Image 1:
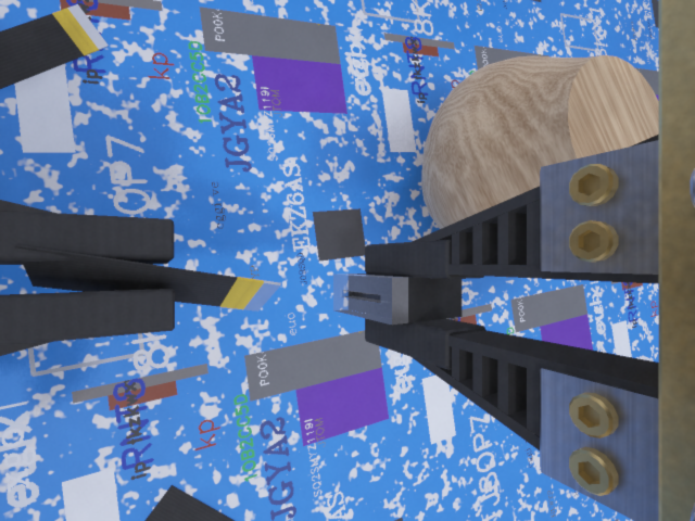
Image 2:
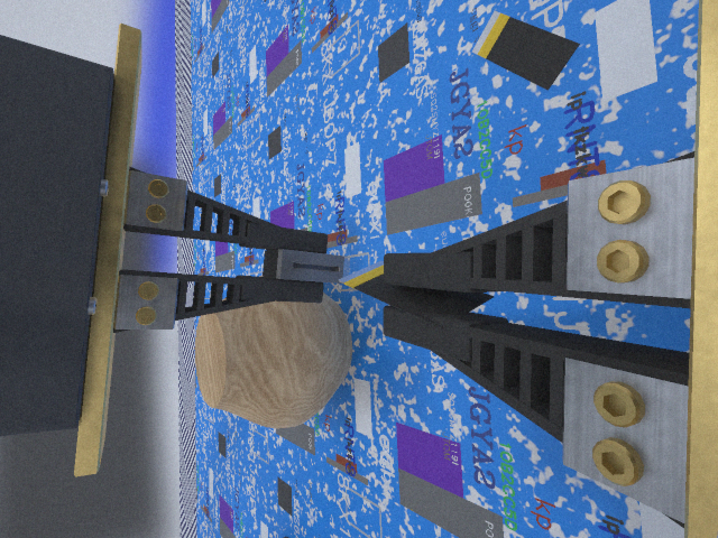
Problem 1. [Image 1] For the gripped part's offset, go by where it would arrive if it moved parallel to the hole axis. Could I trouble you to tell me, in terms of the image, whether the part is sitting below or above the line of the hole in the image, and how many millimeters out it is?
Above, 0.9 mm

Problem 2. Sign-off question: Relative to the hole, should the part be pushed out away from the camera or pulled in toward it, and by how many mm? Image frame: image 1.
In toward the camera, 6.0 mm

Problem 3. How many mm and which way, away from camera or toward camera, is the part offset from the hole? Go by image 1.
6.0 mm away from the camera.

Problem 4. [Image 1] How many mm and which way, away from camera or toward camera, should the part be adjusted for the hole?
6.0 mm toward the camera.

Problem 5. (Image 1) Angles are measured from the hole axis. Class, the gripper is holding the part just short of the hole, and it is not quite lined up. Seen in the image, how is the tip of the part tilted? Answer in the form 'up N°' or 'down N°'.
down 10°

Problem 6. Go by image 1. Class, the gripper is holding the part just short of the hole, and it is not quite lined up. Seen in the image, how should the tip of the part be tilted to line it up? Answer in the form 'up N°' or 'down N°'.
up 10°

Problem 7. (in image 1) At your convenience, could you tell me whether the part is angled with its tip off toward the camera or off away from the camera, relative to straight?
Toward
